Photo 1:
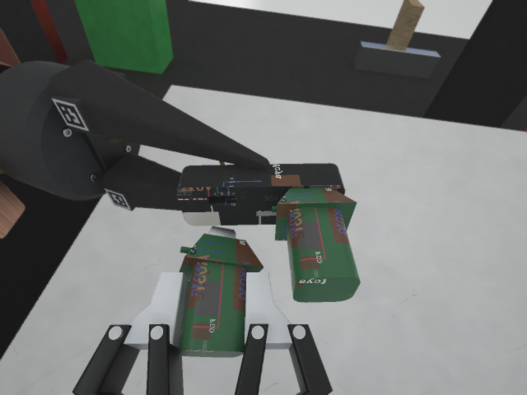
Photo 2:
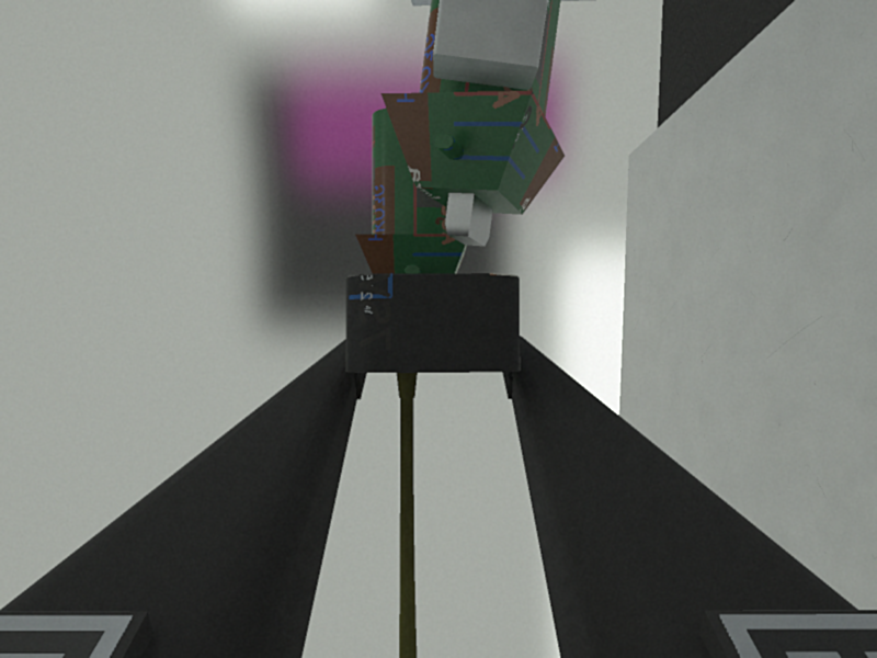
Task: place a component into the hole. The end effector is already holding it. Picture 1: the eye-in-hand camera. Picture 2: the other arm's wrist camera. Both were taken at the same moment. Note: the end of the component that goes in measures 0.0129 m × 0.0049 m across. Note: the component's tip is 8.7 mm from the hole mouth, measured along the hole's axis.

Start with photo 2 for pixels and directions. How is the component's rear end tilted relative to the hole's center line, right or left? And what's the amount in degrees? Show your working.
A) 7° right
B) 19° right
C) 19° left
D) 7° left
Leading end at (466, 240)
20 mm back along its center line: (480, 139)
If it were straight, that would be at (466, 139)
The difference has a component of 13.5 px right
At about 5.11 px/mm, that's 13.5 / 5.11 = 2.6 mm
Its rear end leans asin(2.6 / 20) = 7° that way, so its leading end points left
Final answer: A
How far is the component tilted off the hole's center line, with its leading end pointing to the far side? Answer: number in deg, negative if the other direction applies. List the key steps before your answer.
Leading end at (466, 240)
20 mm back along its center line: (480, 139)
If it were straight, that would be at (466, 139)
The difference has a component of 0.8 px to the near side
At about 1.72 px/mm, that's 0.8 / 1.72 = 0.5 mm
Its rear end leans asin(0.5 / 20) = 1° that way, so its leading end points to the far side
Final answer: +1
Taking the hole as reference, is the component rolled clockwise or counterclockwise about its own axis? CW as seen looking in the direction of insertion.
clockwise
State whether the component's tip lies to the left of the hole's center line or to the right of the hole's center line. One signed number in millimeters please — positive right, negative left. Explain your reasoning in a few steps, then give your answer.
Leading end at (466, 240), hole at (406, 285)
Gap along the axis ≈ 8.7 mm
Pushed straight in, it lands at (467, 285)
Its miss has a component of 60.3 px right
Scale that way ≈ 5.11 px/mm
Offset = 60.3 / 5.11 = 11.8 mm
Final answer: +11.8
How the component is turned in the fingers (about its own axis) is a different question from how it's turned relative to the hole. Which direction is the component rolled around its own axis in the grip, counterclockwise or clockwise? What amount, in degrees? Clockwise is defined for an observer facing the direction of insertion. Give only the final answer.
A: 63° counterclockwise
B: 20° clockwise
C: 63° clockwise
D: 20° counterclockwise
B
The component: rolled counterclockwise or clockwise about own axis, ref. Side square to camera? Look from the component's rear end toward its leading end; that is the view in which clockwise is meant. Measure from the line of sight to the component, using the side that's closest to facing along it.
clockwise
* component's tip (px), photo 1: (222, 229)
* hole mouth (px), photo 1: (222, 201)
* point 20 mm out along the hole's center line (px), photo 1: (219, 234)
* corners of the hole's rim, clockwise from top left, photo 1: (208, 197), (235, 197), (236, 204), (209, 204)
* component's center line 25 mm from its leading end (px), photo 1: (217, 279)
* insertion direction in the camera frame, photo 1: [-0.03, -0.73, 0.68]
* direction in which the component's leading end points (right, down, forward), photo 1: [0.00, -0.82, 0.57]
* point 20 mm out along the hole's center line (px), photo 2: (406, 184)
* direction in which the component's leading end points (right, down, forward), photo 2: [-0.13, 0.99, 0.00]
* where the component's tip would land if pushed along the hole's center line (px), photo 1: (223, 216)
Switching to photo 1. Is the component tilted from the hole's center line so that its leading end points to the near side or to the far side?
near side
